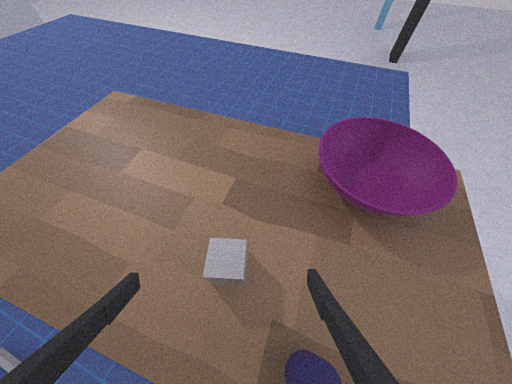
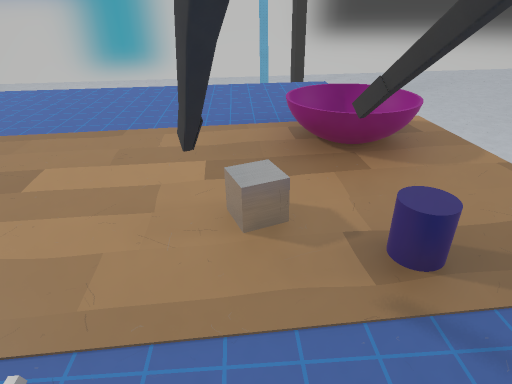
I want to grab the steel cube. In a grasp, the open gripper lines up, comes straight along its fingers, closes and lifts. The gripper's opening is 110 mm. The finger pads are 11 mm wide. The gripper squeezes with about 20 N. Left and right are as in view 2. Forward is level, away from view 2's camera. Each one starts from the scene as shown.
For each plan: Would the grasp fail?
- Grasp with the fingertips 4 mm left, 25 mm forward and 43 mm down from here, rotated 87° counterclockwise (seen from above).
No.
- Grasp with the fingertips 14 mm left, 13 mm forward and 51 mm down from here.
No.
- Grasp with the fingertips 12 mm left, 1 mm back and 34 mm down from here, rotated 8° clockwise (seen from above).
Yes.
